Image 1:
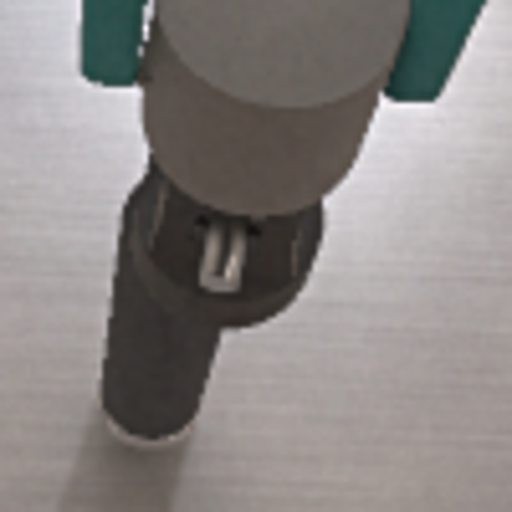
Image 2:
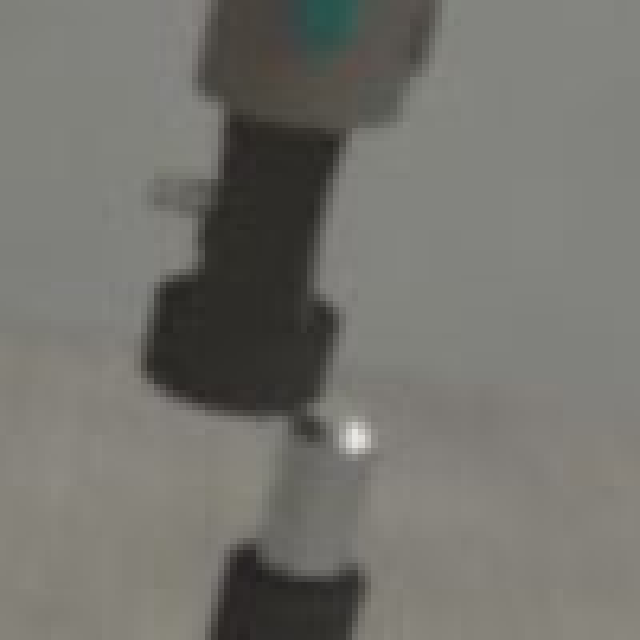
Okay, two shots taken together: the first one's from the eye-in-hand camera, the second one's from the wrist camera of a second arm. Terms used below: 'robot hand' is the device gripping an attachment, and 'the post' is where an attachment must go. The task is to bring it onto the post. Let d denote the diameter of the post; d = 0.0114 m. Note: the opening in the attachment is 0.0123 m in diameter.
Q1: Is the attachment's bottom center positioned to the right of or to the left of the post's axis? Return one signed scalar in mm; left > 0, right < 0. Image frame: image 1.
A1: -4.9

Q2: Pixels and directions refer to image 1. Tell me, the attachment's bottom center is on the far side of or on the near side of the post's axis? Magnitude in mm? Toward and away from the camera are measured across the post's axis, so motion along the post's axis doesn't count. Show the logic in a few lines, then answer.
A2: Image 1: bottom at [222, 245], post at [201, 153]
Image 2: bottom at [230, 379], post at [338, 412]
Let g be the gap along the axis, d the offset away from image 1's camera, and s the offset to the right in image 1
s ≈ 4.9 mm
In image 1 it looks -10.0 mm out along the axis: 0.45 g + 0.89 d - 0.02 s = -10.0
In image 2 it looks 1.2 mm out along the axis: 0.92 g - 0.02 d - 0.39 s = 1.2
Solving: g = 3.1 mm, d = -12.7 mm
So: Near side, 12.7 mm
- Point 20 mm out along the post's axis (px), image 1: [219, 72]
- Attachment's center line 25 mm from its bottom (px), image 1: [245, 148]
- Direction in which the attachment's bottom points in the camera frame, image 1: [-0.08, 0.37, 0.93]
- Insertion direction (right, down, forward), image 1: [-0.10, 0.36, 0.93]
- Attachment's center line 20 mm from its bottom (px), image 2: [270, 210]
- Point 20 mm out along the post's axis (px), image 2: [382, 247]
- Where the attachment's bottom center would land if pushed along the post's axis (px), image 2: [224, 404]
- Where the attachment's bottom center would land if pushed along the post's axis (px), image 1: [219, 256]

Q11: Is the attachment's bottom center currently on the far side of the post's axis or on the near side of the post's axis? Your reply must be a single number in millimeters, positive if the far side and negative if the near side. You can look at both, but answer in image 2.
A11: -4.0

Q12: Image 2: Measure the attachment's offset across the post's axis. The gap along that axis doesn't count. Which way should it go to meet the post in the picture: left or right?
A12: Right

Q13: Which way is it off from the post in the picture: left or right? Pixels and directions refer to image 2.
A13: Left
